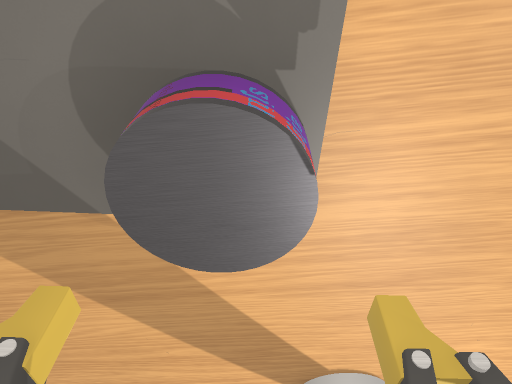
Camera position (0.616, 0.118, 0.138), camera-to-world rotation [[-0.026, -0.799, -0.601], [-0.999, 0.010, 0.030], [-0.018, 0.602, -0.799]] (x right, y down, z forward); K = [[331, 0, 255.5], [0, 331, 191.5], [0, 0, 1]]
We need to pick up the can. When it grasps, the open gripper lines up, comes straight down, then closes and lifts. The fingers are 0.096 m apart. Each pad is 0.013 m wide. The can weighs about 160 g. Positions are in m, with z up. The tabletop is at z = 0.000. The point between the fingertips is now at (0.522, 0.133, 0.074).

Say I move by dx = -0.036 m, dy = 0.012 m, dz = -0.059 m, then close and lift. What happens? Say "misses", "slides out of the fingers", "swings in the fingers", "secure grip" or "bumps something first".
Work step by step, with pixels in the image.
Open fingertips: (127, 244) and (307, 249)
Their height above the table: 0.015 m
Way in: clear.
The fingers overlap it by 0.020 m from their tips.
They meet a corner or a slope.
That's too steep for friction to hold.
Answer: slides out of the fingers

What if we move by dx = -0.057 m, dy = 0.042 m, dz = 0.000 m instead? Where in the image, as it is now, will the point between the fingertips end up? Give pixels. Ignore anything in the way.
(137, 382)

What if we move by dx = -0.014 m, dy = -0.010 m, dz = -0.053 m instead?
(257, 225)
